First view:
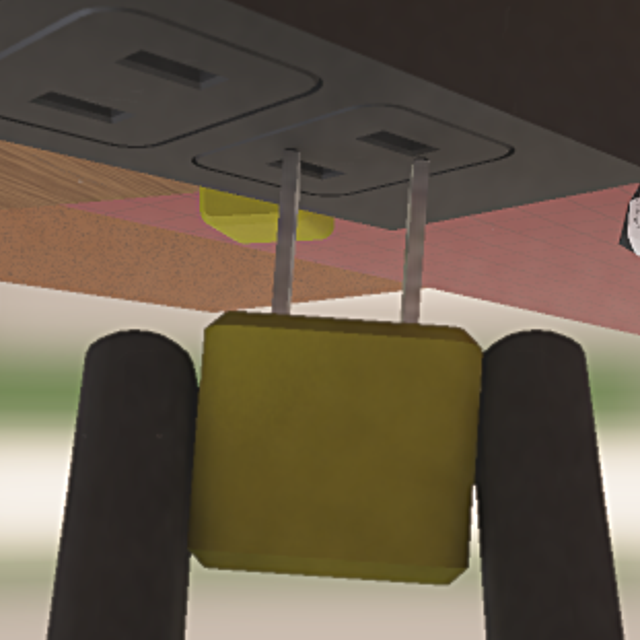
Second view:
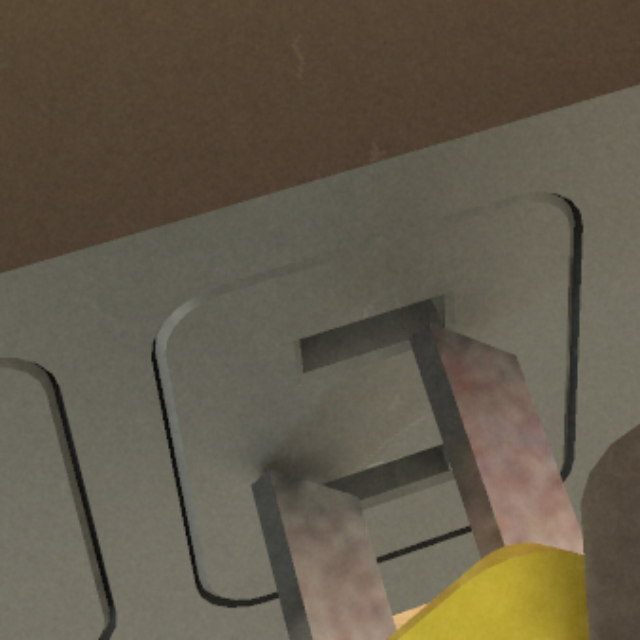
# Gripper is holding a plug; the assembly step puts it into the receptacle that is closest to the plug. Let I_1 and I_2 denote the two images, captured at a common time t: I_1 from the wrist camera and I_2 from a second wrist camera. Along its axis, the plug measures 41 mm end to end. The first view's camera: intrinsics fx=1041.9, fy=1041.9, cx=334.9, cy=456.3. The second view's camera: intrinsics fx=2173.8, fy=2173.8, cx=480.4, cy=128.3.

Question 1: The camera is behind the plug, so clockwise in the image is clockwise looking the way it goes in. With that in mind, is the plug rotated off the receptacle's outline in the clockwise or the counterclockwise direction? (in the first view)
It's rotated off in the clockwise direction.

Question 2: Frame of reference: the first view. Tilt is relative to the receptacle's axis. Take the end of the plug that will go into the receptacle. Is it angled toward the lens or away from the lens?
Away from the lens

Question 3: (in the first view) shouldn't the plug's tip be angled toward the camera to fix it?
yes

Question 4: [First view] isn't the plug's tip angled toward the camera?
no

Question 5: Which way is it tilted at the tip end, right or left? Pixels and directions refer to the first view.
right

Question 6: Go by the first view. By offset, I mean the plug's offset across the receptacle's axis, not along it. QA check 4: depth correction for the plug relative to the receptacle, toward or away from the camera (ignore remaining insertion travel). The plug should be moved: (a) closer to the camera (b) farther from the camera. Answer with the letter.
b
